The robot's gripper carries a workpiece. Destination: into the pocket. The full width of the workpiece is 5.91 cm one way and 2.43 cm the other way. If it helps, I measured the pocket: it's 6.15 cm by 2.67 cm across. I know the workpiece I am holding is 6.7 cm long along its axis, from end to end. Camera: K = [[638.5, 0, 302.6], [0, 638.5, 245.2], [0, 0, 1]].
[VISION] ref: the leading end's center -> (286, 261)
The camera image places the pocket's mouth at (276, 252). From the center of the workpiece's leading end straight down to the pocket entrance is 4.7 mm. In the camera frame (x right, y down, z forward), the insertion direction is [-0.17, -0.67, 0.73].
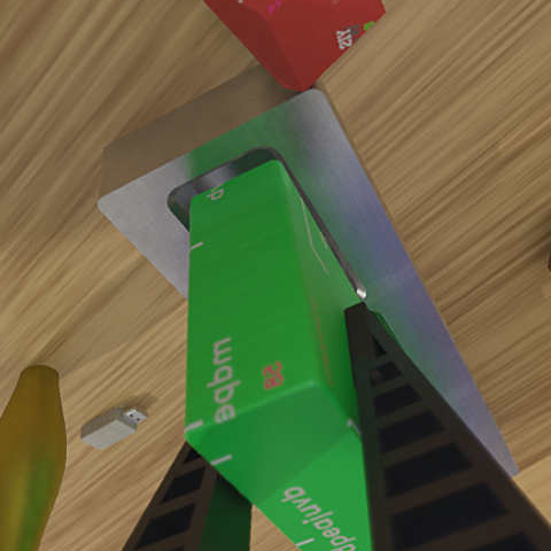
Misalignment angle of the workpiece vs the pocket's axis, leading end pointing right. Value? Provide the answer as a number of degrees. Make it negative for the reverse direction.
2
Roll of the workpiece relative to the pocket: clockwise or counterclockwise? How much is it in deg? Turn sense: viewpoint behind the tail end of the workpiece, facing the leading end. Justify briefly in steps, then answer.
Across its leading end, its midline runs from (247, 278) to (325, 244)
Matched to the pocket, that would run from (247, 279) to (325, 243)
So it's rolled about 1° clockwise
=> 1° clockwise
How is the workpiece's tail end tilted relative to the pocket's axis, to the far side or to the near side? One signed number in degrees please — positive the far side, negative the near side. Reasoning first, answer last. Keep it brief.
If it were straight, the workpiece would be seen about 45° from end-on
It's seen about 39° from end-on
Its tail end leans 45 - 39 = 6° to the near side, so its leading end points to the far side
=> -6
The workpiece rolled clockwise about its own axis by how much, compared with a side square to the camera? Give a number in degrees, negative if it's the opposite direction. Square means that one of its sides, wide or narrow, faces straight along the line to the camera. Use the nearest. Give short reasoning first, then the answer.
Across its leading end, its midline runs from (247, 278) to (325, 244)
Square to the camera, that would run from (242, 268) to (329, 254)
So it's rolled about 19° counterclockwise
=> -19
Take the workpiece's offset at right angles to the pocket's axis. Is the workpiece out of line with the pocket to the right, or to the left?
right
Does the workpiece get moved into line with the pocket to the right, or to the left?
left
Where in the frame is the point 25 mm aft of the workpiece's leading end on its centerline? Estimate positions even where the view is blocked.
(297, 329)
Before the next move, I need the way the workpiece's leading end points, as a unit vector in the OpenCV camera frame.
[-0.12, -0.61, 0.79]
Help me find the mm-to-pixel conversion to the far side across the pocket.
2.7
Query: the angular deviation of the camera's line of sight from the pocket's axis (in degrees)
44
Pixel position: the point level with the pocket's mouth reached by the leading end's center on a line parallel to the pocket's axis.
(283, 249)
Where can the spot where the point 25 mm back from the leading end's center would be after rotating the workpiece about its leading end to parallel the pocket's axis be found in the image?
(302, 334)
